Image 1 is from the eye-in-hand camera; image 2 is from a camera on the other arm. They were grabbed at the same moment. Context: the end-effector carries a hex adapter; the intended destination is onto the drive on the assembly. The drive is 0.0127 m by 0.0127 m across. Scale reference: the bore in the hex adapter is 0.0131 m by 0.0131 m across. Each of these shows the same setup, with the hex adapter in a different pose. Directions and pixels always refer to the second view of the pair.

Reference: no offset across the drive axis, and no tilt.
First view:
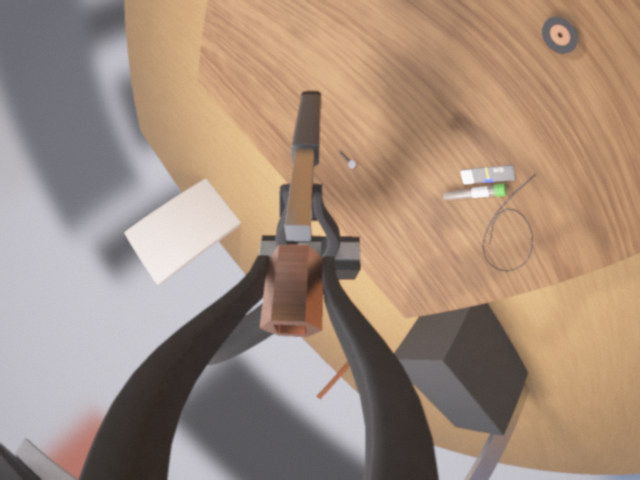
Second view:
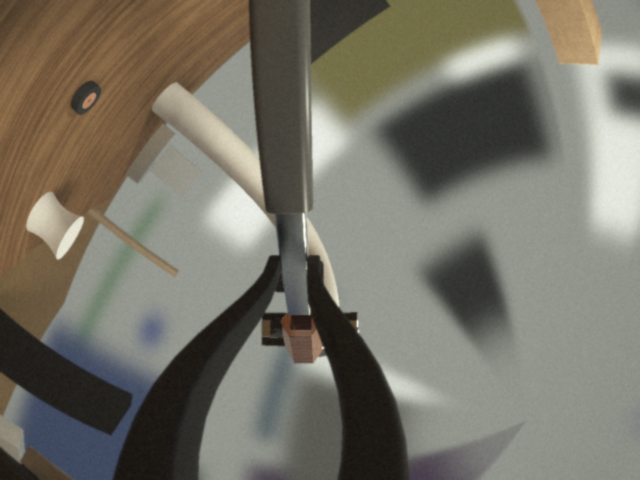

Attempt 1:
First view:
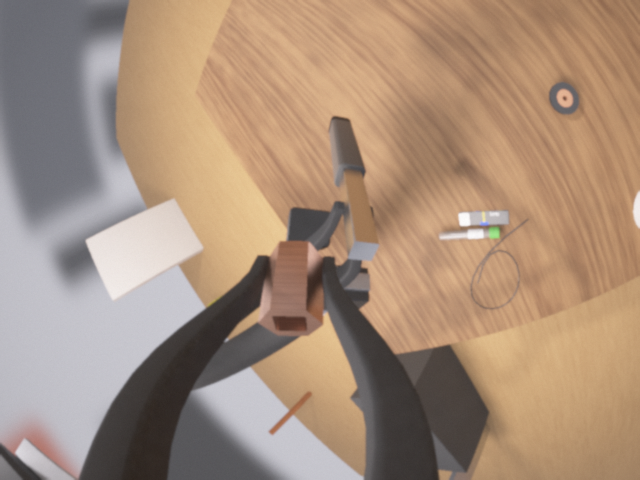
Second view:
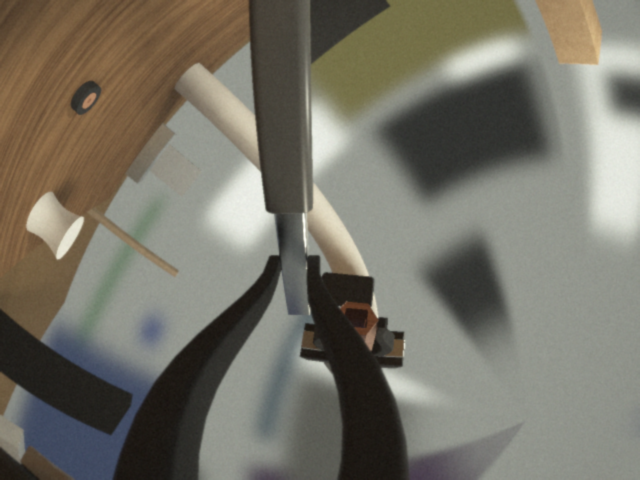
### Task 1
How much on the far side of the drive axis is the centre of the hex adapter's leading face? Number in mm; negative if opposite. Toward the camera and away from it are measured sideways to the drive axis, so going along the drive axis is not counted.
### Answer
-6
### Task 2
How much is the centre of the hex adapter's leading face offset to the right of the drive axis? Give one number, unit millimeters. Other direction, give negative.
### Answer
32
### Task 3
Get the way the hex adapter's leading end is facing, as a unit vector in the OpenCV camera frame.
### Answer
[-0.03, -0.80, -0.60]

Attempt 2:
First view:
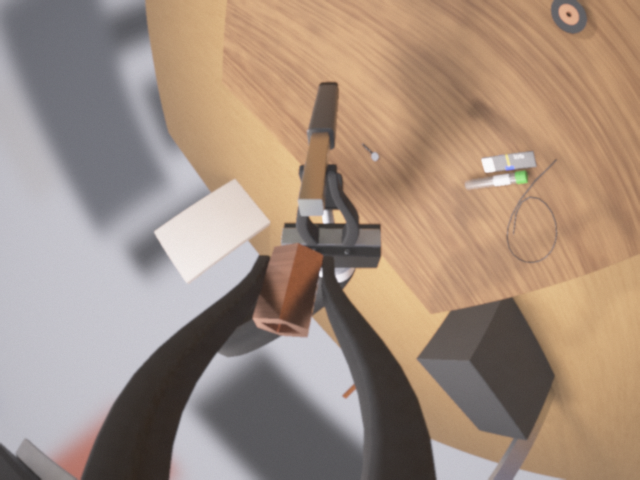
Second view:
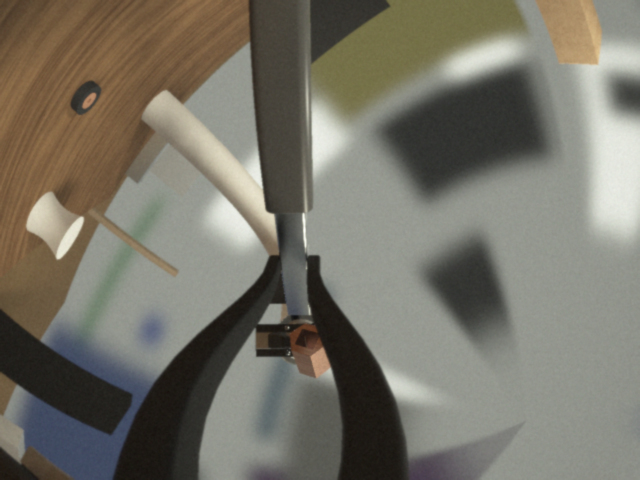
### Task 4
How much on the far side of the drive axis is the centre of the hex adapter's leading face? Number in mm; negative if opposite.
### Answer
-4
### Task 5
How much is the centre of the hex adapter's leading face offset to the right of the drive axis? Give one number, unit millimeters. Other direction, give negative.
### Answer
3
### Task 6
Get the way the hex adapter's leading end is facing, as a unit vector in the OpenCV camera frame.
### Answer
[-0.09, -0.80, -0.59]
